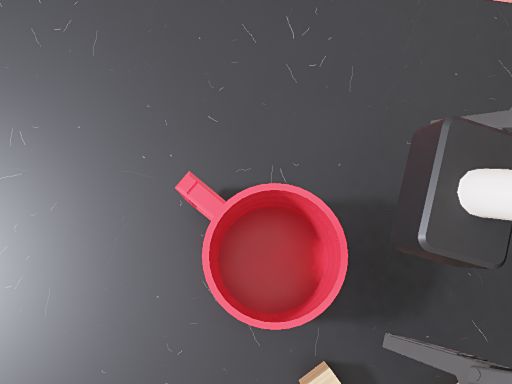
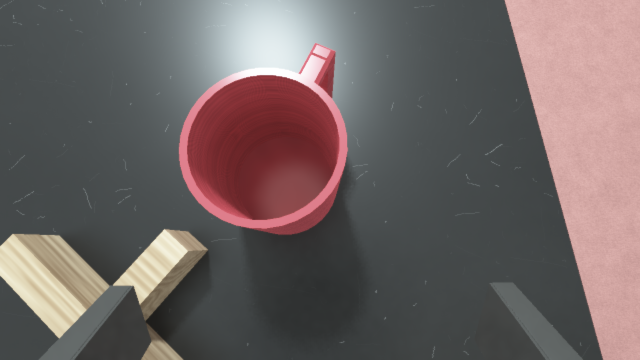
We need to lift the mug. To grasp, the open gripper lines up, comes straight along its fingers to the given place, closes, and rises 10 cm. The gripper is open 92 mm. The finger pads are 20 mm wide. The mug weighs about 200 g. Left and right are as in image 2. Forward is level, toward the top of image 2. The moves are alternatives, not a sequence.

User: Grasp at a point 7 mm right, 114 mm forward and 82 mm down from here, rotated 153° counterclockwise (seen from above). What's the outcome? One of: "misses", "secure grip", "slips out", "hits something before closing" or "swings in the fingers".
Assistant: secure grip

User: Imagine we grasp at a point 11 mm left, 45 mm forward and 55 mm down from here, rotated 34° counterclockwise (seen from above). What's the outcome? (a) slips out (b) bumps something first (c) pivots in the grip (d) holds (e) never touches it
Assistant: d

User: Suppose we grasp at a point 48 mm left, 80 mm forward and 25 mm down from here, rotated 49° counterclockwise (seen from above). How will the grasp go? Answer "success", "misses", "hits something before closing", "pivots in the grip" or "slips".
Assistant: misses

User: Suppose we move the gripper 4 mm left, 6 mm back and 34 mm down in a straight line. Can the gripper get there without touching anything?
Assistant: Yes.

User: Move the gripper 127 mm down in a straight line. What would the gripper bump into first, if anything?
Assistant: The table

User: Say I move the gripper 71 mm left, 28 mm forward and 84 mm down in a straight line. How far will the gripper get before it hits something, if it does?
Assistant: About 84 mm

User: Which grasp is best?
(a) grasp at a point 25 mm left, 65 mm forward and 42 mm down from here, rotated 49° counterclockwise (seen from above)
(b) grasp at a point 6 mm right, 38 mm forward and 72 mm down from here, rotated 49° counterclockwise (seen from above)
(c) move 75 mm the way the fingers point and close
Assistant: (a)

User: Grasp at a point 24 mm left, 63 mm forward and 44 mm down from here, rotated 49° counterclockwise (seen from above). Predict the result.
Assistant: It's held firmly, and lifts cleanly.

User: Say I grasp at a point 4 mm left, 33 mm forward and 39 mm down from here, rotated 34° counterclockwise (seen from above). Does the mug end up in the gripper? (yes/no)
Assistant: no

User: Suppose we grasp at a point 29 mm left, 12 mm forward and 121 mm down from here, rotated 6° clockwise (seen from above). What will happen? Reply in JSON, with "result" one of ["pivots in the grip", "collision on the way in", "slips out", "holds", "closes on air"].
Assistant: {"result": "collision on the way in"}
